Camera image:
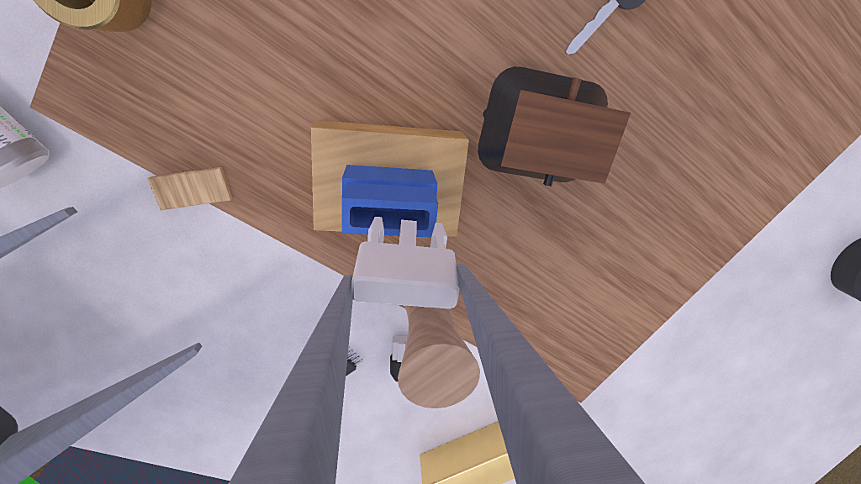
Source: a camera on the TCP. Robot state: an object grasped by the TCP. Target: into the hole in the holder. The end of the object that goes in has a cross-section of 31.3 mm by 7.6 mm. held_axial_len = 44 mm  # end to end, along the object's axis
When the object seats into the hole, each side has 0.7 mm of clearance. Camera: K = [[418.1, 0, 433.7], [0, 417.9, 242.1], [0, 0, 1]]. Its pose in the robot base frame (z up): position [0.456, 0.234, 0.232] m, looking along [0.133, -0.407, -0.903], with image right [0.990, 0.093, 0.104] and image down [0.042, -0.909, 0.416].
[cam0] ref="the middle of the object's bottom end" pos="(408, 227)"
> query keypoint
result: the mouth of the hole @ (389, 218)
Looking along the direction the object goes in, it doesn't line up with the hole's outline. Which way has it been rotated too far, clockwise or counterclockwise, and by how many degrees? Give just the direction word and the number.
clockwise 1.6

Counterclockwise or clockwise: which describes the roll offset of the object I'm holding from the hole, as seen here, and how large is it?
Clockwise, 1.6°.

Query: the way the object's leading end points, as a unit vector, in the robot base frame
[0.06, 0.13, -0.99]

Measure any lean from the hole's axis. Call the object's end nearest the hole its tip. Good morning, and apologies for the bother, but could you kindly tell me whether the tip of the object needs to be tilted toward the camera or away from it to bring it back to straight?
Away

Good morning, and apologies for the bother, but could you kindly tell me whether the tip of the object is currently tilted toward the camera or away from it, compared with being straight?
Toward

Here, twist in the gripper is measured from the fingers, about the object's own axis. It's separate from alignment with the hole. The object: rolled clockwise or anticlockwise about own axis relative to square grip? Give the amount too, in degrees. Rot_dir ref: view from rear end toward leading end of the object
9.8° clockwise

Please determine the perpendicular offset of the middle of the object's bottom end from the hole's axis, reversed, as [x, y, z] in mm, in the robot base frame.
[-7.7, 3.1, 0.0]

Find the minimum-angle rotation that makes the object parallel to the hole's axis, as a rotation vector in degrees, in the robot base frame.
[-7, 3, 0]

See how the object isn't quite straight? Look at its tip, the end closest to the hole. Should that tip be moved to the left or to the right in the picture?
Left

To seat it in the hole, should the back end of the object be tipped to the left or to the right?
right

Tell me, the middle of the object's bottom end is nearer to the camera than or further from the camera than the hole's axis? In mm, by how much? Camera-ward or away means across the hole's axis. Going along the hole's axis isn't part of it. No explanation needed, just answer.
4.1 mm further

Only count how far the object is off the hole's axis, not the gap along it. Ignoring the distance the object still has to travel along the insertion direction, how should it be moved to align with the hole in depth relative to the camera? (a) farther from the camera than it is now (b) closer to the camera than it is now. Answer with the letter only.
b

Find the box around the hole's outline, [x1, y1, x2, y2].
[349, 206, 430, 230]

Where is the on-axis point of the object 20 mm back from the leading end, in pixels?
(406, 254)

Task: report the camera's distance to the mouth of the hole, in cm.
17.5 cm

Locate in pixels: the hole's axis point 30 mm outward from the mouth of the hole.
(390, 249)

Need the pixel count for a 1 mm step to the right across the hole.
2.4

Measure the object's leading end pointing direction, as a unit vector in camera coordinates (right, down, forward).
[-0.03, -0.52, 0.85]

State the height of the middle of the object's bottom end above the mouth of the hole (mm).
1.4

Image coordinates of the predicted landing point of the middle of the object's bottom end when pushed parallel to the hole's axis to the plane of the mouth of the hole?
(407, 226)
